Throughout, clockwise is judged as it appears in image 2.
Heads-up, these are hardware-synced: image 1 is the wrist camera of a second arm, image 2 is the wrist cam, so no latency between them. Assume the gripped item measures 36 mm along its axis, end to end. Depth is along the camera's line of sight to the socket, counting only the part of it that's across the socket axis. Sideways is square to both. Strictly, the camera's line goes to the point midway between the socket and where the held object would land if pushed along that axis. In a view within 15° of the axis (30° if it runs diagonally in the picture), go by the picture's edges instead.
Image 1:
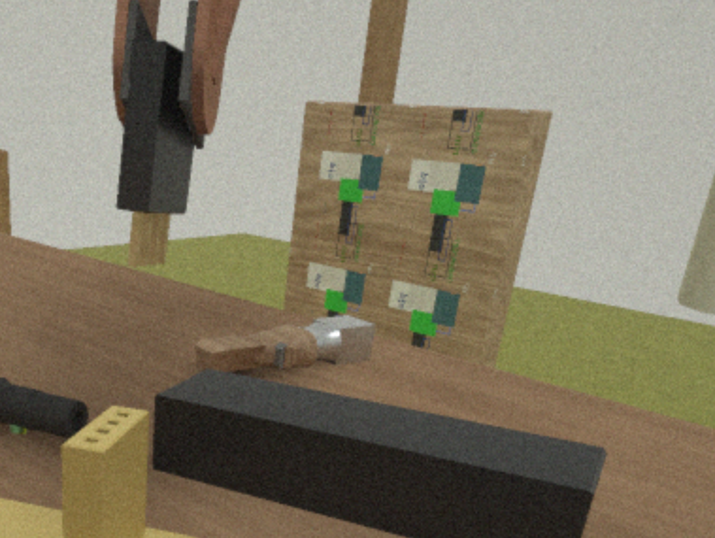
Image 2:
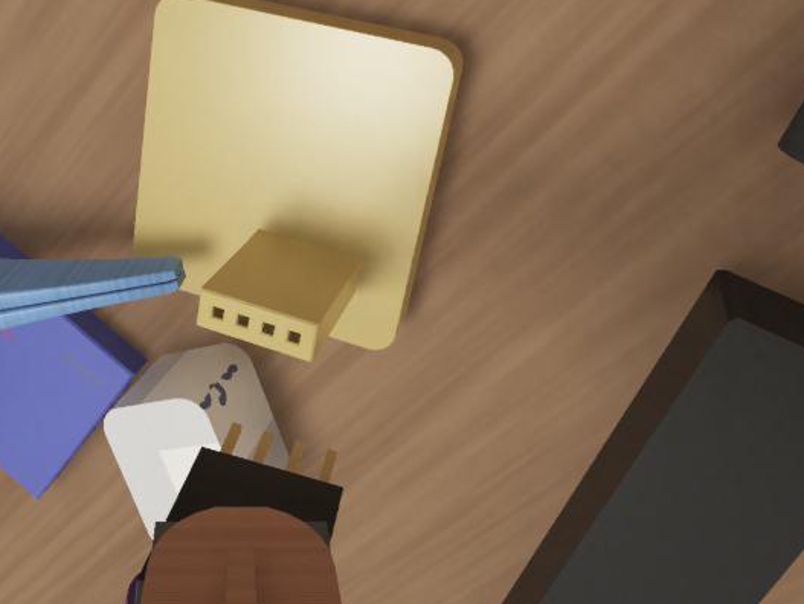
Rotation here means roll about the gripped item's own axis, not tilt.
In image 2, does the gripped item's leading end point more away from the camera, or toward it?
Away
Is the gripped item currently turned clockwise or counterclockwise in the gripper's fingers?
Clockwise
